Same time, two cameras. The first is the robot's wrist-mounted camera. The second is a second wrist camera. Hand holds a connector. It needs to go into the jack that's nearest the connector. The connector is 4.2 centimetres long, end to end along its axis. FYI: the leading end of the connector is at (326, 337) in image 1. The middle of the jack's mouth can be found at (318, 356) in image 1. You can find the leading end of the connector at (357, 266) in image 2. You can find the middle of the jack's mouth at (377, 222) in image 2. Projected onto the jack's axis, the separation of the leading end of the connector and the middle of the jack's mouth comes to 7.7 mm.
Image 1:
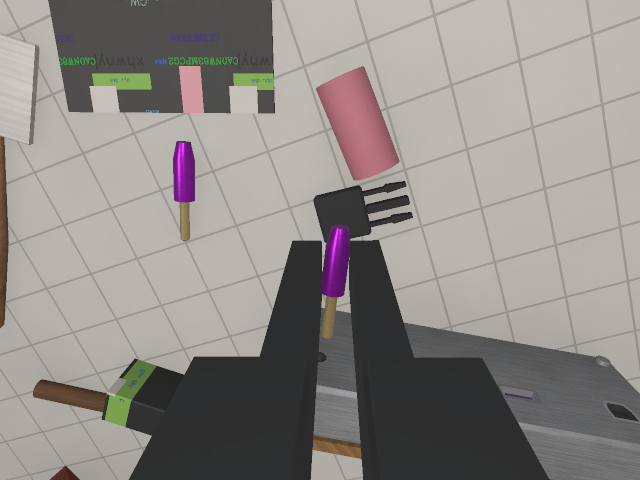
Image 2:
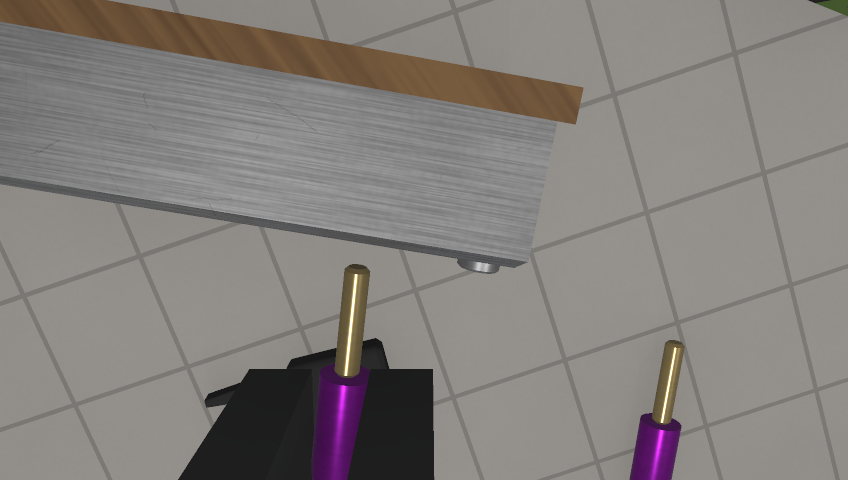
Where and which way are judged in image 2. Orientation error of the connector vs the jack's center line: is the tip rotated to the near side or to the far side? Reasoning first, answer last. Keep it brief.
Tip at (357, 266)
30 mm back along its center line: (339, 441)
If it were straight, that would be at (328, 444)
The difference has a component of 3.7 px to the far side
At about 2.91 px/mm, that's 3.7 / 2.91 = 1.3 mm
Its tail end leans asin(1.3 / 30) = 2° that way, so its tip points to the near side
Final answer: near side
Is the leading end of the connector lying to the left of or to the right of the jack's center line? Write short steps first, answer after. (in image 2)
Tip at (357, 266), jack at (377, 222)
Gap along the axis ≈ 7.7 mm
Pushed straight in, it lands at (365, 218)
Its miss has a component of 12.6 px left
Scale that way ≈ 6.64 px/mm
Offset = 12.6 / 6.64 = 1.9 mm
Final answer: left
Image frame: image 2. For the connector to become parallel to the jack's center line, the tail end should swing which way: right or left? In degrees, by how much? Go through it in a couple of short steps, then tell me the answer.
Tip at (357, 266)
30 mm back along its center line: (339, 441)
If it were straight, that would be at (328, 444)
The difference has a component of 10.1 px right
At about 6.17 px/mm, that's 10.1 / 6.17 = 1.6 mm
Its tail end leans asin(1.6 / 30) = 3° that way, so its tip points left
Final answer: left, 3 degrees
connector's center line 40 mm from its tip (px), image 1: (339, 233)
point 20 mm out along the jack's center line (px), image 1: (326, 309)
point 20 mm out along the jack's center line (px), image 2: (356, 347)
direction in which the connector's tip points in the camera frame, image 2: [0.12, -0.96, -0.24]
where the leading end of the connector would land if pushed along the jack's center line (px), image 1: (323, 354)
